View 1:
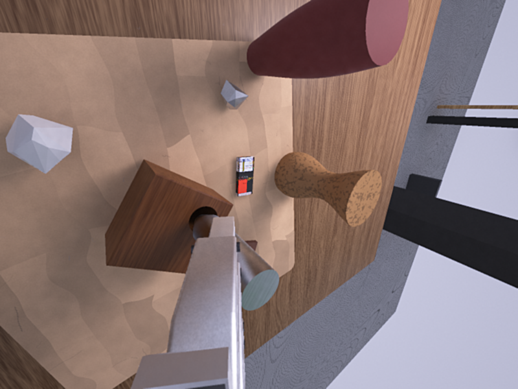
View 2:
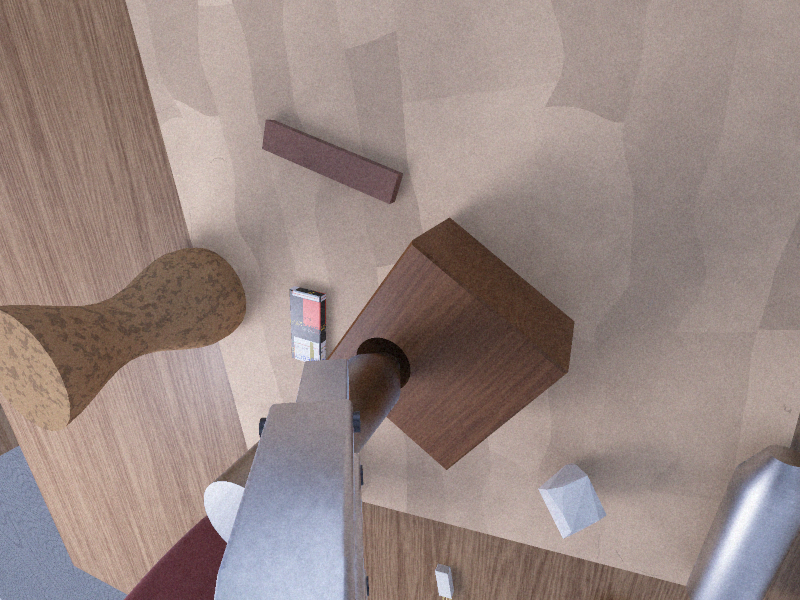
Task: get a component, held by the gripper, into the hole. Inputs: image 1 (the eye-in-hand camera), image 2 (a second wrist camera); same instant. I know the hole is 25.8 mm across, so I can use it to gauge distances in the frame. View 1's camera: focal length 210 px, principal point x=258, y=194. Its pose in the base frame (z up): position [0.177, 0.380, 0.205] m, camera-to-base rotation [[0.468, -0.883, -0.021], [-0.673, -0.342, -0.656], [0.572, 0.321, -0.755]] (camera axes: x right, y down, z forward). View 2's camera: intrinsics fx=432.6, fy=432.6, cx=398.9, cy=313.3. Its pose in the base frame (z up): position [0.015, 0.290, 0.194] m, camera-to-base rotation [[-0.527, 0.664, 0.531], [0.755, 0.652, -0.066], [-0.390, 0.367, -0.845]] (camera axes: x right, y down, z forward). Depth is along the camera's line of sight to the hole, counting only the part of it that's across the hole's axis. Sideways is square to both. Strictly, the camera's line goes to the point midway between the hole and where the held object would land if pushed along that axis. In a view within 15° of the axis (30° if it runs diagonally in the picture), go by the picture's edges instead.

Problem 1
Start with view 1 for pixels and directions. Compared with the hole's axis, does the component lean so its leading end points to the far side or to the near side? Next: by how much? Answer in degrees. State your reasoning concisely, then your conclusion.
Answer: If it were straight, the component would be seen about 34° from end-on
It's seen about 34° from end-on
Its back end leans 34 - 34 = 0°
=> 0 degrees
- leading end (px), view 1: x=201, y=221
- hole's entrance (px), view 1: x=203, y=220
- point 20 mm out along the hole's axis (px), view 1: x=213, y=230
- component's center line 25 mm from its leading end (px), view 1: x=213, y=235
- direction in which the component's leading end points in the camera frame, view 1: [-0.58, -0.33, 0.75]
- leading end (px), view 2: x=386, y=365
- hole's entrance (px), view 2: x=382, y=364
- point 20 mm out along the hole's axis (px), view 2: x=360, y=388
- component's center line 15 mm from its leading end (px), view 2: x=371, y=382
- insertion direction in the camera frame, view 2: [0.39, -0.37, 0.84]
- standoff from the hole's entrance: 0.2 mm
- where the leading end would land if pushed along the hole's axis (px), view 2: x=387, y=365
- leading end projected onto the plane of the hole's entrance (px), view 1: x=201, y=221

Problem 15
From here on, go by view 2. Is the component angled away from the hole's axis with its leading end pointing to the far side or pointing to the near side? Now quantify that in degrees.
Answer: 0 degrees
